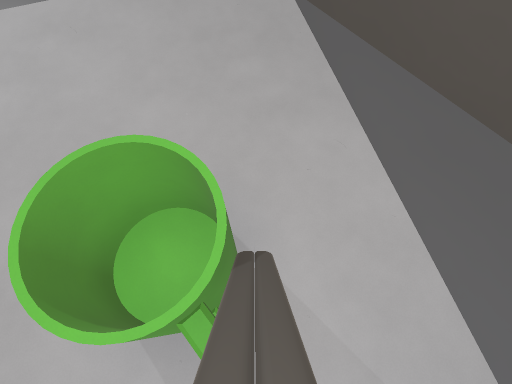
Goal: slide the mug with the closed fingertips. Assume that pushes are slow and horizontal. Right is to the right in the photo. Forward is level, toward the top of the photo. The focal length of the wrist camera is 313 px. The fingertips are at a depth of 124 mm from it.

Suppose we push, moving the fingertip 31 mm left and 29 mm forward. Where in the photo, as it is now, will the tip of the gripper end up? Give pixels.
[182, 187]

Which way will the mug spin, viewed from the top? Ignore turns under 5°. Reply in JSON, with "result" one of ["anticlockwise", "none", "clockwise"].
{"result": "anticlockwise"}
